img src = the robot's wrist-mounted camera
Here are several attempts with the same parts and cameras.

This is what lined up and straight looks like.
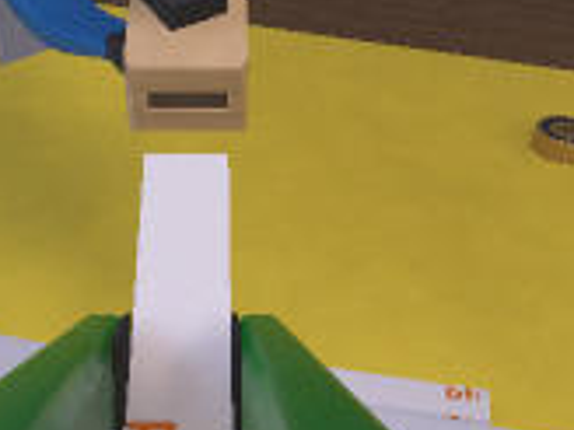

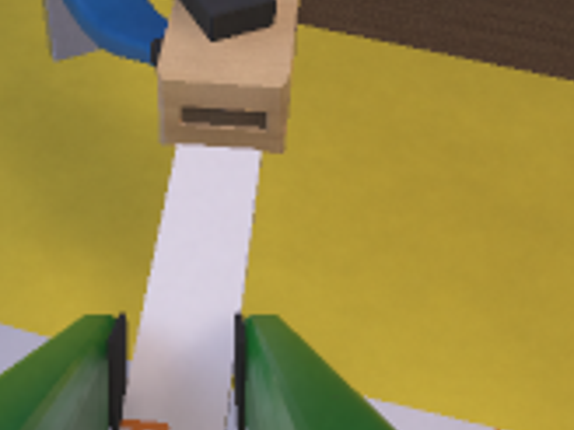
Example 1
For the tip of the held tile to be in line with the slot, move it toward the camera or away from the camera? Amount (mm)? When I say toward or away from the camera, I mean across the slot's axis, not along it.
4 mm toward
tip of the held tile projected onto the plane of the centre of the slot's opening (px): (222, 136)
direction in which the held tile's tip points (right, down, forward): [0.11, -0.79, 0.61]

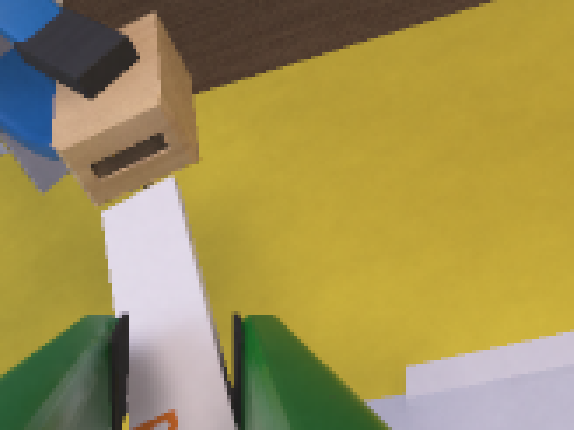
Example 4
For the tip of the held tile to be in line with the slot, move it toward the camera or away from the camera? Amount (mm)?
4 mm toward
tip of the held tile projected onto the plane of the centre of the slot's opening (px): (140, 174)
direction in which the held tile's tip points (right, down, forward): [-0.15, -0.63, 0.76]

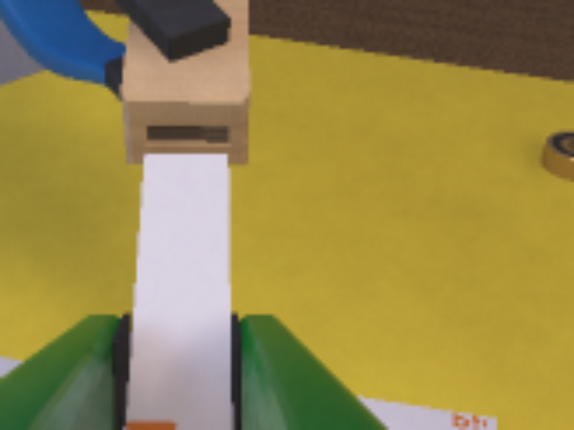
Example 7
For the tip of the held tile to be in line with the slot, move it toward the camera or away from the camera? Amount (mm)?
0 mm
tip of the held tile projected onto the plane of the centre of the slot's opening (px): (187, 135)
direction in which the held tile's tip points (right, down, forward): [0.00, -0.77, 0.64]

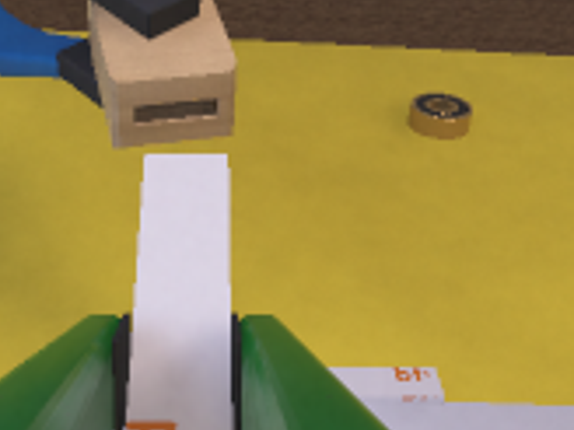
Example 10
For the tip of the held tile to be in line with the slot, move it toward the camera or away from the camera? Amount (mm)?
4 mm toward
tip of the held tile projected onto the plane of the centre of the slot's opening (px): (177, 129)
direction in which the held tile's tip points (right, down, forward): [0.00, -0.77, 0.64]
